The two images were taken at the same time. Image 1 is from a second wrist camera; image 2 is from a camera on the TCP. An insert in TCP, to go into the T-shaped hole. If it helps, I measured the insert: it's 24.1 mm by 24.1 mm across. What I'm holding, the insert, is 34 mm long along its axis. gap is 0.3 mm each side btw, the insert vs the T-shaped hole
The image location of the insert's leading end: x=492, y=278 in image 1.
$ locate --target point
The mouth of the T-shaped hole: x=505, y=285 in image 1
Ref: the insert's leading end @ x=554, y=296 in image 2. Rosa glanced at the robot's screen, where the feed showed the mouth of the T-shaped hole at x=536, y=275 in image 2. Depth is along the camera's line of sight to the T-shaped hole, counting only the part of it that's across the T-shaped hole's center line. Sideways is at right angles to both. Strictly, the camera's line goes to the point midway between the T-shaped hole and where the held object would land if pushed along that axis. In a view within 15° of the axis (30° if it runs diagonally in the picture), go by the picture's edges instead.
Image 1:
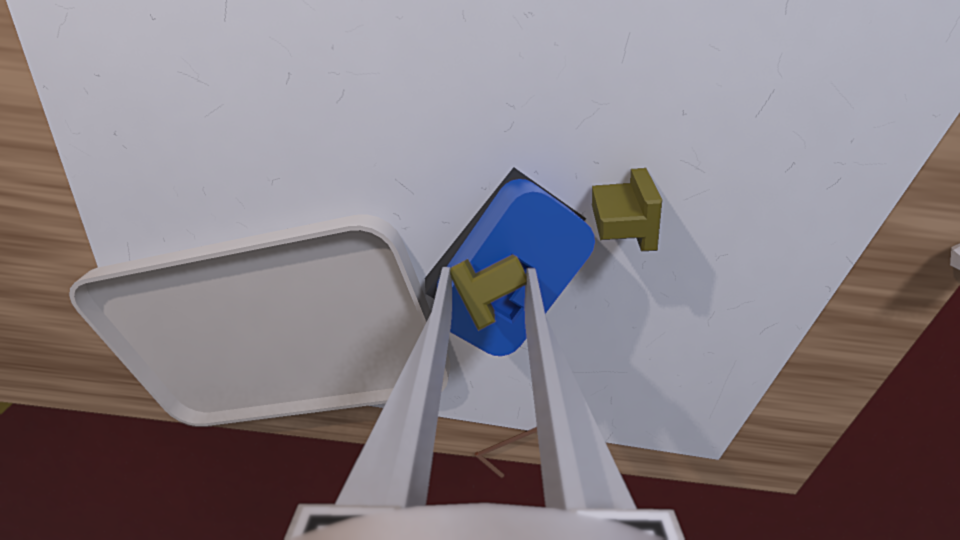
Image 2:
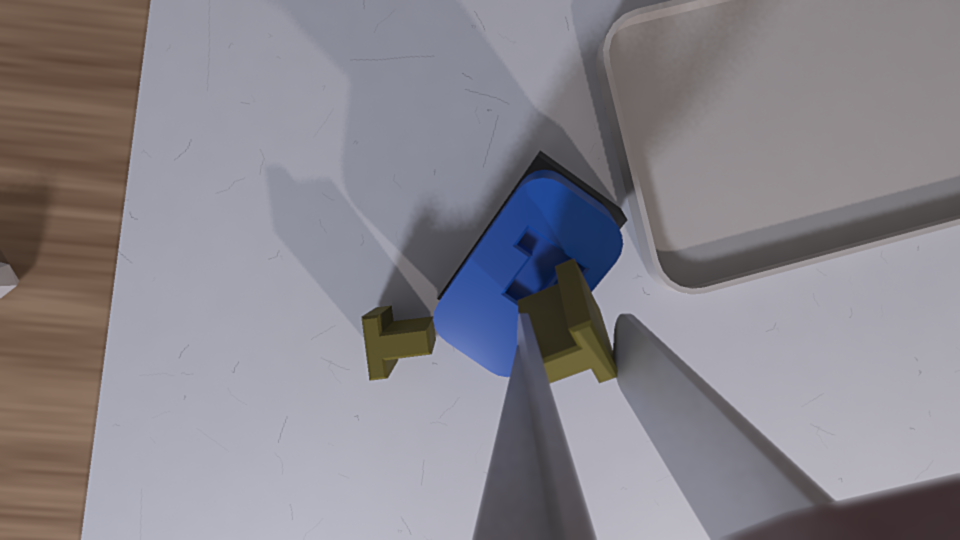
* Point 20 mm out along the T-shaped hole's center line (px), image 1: x=513, y=304
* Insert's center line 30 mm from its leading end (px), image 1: x=492, y=284
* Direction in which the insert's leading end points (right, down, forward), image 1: [0.01, -0.05, 1.00]
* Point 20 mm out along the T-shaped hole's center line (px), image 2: x=534, y=294
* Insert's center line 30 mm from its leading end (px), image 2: x=566, y=355
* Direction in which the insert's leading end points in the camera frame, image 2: [0.00, -0.55, 0.84]
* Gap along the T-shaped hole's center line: 5.2 mm
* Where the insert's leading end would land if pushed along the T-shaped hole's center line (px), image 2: x=554, y=291
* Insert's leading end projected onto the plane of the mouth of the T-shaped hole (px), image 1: x=490, y=274
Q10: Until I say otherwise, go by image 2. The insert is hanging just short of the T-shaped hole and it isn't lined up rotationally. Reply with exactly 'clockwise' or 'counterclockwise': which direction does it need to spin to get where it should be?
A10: counterclockwise
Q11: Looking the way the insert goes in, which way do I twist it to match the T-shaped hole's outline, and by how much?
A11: Counterclockwise, 29°
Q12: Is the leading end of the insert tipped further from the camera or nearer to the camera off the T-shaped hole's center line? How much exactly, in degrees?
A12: Nearer, 17 deg
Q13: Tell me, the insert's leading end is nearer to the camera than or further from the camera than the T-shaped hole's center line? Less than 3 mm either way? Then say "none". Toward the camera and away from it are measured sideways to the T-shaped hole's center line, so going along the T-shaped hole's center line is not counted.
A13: Further
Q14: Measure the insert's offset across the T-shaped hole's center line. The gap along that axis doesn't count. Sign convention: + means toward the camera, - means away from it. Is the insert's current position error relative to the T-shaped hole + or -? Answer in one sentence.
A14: The error is -.
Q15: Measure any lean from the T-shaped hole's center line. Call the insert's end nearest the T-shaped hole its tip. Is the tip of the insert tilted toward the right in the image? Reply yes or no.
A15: no
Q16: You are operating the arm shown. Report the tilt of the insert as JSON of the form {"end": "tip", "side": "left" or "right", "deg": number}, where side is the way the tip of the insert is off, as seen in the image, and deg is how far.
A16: {"end": "tip", "side": "left", "deg": 7}
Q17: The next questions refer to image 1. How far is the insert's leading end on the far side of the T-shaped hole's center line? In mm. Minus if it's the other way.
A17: -7.5
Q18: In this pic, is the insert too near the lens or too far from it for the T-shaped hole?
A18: Too near
